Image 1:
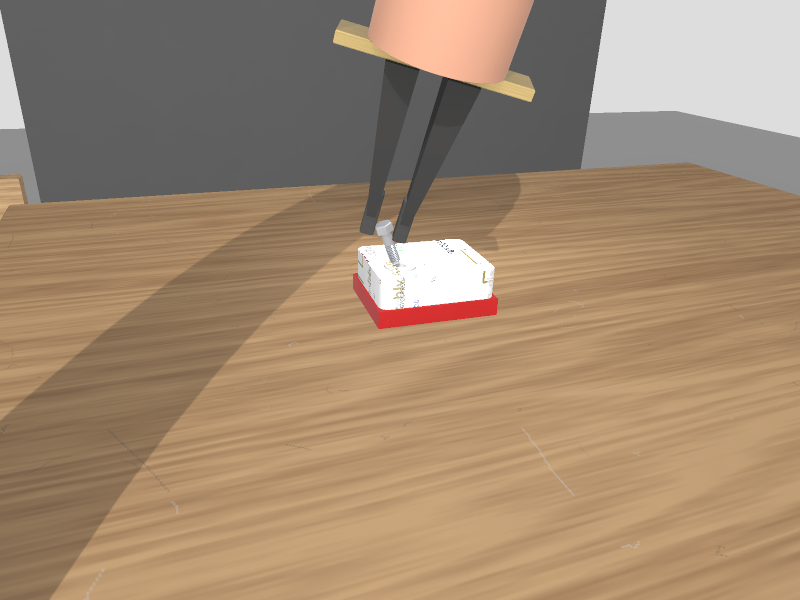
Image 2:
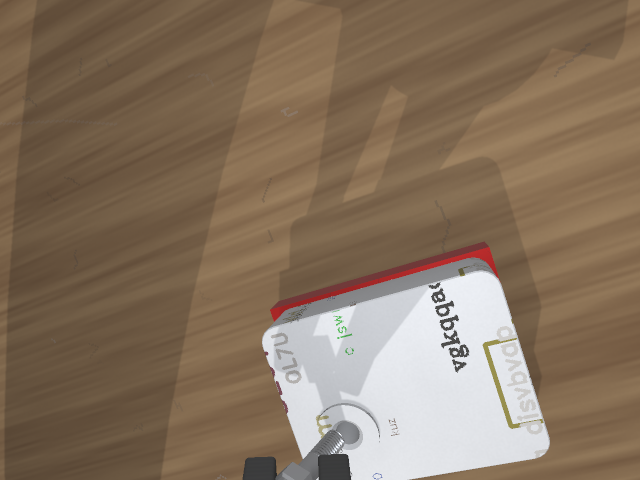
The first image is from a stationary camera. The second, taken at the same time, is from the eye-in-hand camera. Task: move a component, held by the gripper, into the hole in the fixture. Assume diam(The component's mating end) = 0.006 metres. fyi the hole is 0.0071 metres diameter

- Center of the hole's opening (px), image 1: [400, 264]
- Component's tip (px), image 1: [395, 260]
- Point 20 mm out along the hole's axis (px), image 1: [401, 230]
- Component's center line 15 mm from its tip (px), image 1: [387, 237]
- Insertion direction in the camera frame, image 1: [-0.03, 0.91, 0.42]
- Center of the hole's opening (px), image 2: [347, 435]
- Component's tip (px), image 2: [336, 438]
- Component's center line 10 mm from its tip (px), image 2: [317, 459]
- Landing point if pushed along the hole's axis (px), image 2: [337, 434]
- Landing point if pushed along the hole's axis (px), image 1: [395, 264]
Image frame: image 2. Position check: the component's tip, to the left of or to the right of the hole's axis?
Left
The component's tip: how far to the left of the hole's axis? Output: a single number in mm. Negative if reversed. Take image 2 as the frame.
+2.8
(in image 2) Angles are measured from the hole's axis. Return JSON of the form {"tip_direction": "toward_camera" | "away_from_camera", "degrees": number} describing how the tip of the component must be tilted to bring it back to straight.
{"tip_direction": "away_from_camera", "degrees": 9.6}
